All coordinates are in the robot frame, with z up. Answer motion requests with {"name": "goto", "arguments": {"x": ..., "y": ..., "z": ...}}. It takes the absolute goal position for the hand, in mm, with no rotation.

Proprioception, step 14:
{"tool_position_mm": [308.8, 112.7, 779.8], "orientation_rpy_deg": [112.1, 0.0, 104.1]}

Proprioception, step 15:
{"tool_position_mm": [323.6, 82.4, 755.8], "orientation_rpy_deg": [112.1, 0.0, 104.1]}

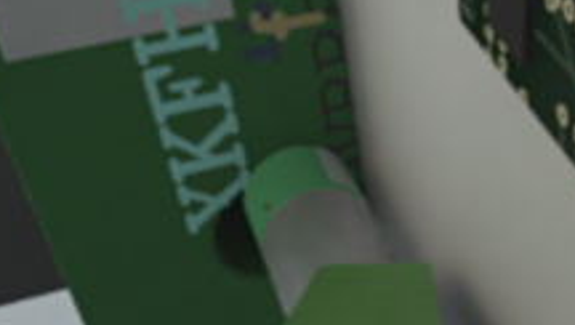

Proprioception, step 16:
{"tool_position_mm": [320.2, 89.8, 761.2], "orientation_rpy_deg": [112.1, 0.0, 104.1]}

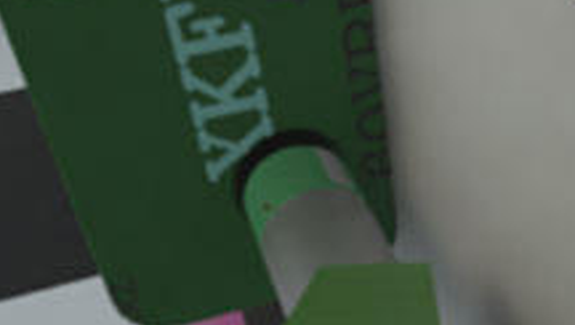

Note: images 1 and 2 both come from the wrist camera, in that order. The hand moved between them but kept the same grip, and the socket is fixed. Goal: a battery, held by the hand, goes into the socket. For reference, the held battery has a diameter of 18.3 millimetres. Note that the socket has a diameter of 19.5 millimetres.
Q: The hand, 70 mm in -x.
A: {"name": "goto", "arguments": {"x": 250.2, "y": 89.8, "z": 761.2}}
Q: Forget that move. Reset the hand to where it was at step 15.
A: {"name": "goto", "arguments": {"x": 323.6, "y": 82.4, "z": 755.8}}
